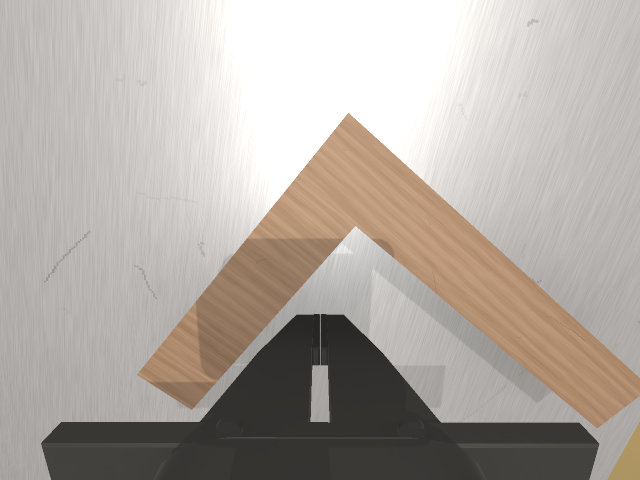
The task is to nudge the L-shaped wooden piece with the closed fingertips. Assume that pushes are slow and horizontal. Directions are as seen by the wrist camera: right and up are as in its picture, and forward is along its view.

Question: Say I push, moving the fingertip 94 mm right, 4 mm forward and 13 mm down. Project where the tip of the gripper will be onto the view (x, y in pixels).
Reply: [562, 352]

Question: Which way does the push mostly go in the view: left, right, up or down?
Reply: right

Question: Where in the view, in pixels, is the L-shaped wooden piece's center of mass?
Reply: [383, 278]

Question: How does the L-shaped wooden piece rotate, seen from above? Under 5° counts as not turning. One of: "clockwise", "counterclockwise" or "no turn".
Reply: counterclockwise

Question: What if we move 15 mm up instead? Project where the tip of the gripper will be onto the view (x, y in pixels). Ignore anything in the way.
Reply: [319, 281]

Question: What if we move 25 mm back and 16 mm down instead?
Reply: [320, 393]
